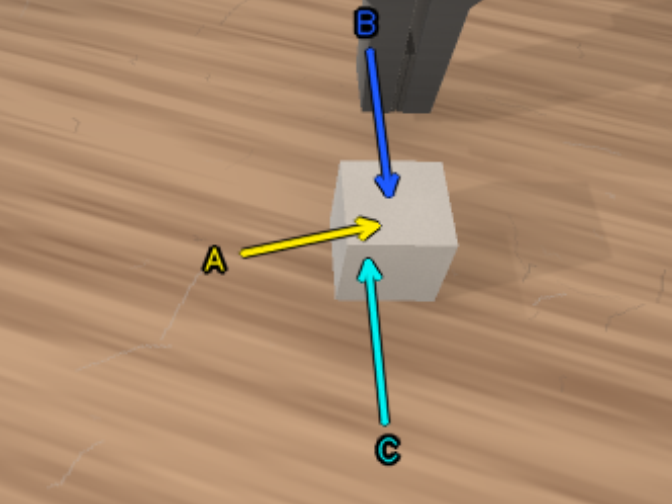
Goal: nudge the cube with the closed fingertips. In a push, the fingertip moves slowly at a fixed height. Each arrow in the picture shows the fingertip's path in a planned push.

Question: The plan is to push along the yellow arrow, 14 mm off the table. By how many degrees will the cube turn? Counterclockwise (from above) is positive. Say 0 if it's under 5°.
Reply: 0
